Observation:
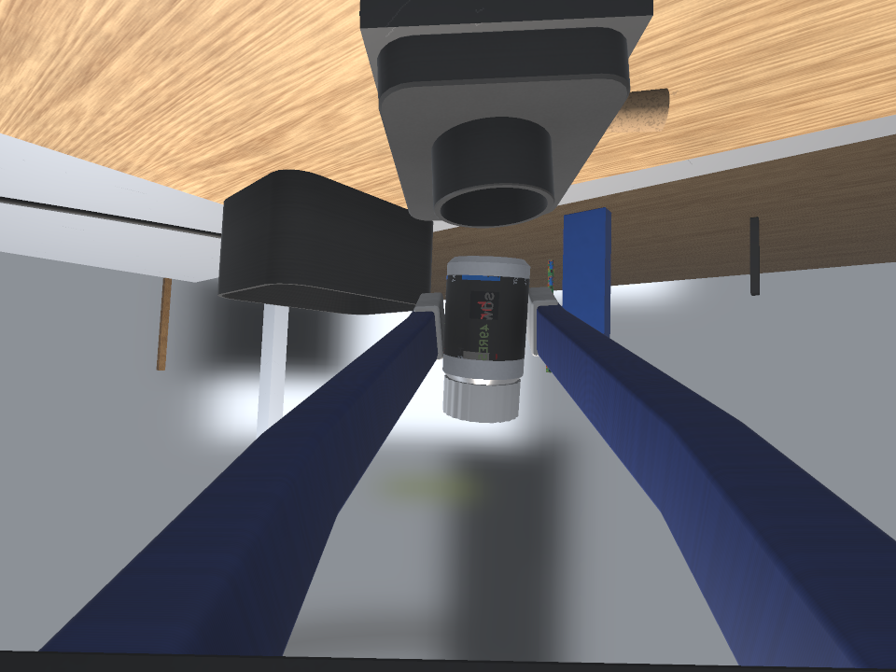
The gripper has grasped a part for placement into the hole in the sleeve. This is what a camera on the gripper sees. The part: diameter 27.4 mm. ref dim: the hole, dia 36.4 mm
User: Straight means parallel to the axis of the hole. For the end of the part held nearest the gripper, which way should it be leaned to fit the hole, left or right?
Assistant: right
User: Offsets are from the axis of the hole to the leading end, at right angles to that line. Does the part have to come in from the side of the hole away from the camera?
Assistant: No
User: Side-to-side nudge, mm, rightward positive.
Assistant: 2.2 mm
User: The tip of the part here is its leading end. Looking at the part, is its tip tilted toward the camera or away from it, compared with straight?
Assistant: toward
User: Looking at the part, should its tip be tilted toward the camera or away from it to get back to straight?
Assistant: away
